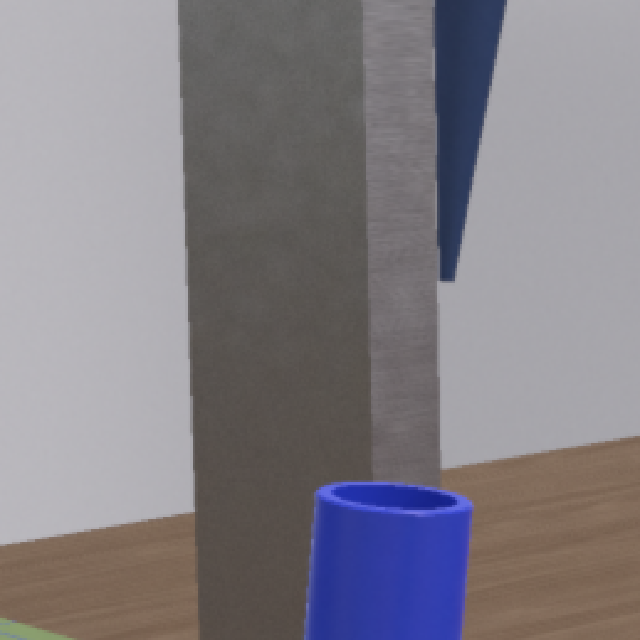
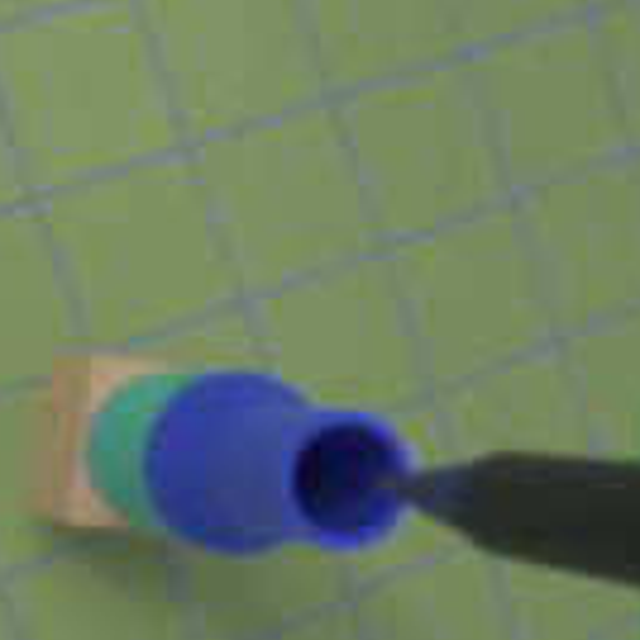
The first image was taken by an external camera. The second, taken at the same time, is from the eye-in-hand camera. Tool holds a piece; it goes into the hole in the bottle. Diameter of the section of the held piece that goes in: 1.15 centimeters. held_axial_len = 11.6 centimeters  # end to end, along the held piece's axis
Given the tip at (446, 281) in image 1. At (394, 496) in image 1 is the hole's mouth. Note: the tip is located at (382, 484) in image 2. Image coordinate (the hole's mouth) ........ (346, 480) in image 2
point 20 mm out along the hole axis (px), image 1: (405, 365)
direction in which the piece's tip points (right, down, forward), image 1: [-0.11, 0.98, 0.18]
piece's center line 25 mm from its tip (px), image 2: (443, 493)
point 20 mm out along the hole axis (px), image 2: (385, 486)
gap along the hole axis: 33.0 mm
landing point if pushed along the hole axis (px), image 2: (317, 473)
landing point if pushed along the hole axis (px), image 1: (428, 498)
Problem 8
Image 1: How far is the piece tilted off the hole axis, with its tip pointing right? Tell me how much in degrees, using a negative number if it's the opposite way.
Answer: 0
